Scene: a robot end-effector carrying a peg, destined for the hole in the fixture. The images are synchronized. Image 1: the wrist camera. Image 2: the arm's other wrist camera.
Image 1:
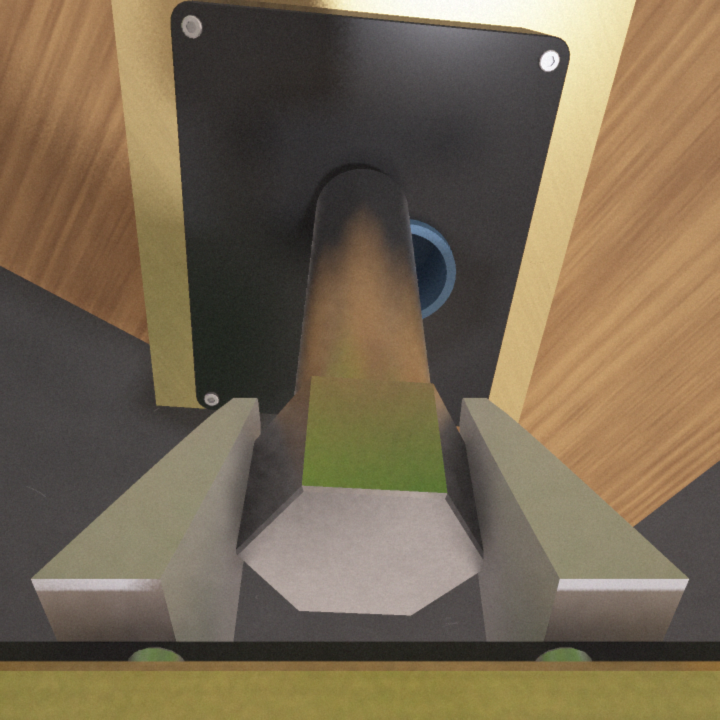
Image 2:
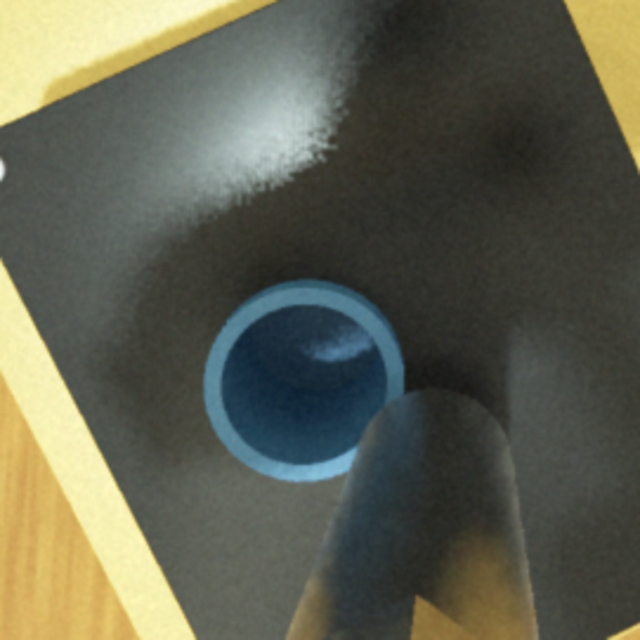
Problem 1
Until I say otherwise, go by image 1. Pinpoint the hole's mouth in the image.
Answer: (402, 275)
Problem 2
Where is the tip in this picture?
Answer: (362, 209)
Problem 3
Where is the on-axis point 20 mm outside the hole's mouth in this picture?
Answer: (406, 306)
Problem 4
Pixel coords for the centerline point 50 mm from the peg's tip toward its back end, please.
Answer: (362, 322)
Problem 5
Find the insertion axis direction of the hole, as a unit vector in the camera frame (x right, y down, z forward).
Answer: [0.00, -0.53, 0.85]
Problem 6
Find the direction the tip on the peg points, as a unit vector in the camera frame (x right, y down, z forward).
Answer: [0.00, -0.66, 0.75]
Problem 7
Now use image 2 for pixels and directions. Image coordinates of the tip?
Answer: (434, 465)
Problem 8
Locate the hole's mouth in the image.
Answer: (304, 385)
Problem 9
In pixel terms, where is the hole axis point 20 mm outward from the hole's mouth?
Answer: (291, 440)
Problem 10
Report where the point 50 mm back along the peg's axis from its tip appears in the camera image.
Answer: (417, 621)
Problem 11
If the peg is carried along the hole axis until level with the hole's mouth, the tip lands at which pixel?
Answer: (433, 456)
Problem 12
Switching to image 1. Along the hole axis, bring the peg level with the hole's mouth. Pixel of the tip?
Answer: (362, 206)
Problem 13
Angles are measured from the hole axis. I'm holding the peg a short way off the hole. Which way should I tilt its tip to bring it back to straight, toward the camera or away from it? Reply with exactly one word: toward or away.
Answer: away
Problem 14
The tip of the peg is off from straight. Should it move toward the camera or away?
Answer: away
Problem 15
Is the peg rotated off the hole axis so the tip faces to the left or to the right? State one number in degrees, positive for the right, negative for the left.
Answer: +1
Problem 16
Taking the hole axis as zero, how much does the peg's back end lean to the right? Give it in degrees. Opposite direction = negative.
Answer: -1
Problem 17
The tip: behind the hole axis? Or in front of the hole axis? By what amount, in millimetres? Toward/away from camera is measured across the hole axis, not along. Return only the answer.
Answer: in front, 22 mm
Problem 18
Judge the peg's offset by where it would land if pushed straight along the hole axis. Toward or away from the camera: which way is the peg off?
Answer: Toward the camera
